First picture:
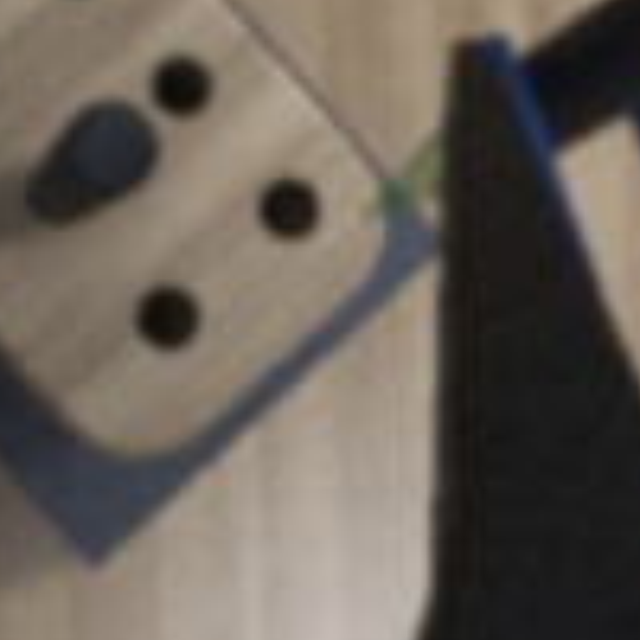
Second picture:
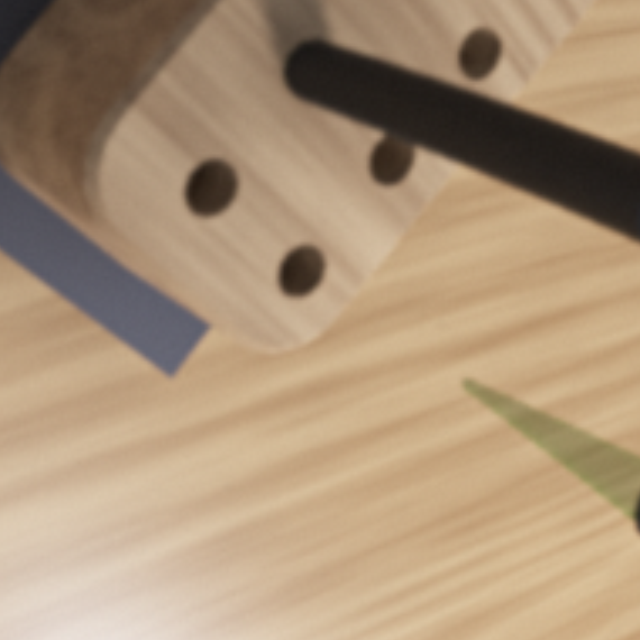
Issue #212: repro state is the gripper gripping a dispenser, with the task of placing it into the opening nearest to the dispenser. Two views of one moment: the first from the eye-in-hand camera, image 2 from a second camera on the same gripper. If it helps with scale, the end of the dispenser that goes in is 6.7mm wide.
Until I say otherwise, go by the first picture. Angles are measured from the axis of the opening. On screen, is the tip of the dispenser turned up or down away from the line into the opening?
down
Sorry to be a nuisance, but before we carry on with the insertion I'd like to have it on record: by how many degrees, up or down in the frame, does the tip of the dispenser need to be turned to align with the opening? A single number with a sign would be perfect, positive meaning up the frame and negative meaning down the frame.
+11°
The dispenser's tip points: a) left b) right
a
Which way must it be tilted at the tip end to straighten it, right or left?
right
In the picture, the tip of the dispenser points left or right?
left
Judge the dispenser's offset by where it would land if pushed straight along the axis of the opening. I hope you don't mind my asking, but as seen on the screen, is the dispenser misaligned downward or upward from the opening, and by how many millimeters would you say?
Downward, 2.5 mm
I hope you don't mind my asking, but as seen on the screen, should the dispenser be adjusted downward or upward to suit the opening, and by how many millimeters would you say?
Upward, 2.5 mm
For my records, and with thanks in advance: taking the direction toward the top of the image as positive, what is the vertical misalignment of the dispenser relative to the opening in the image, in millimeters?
-2.5 mm
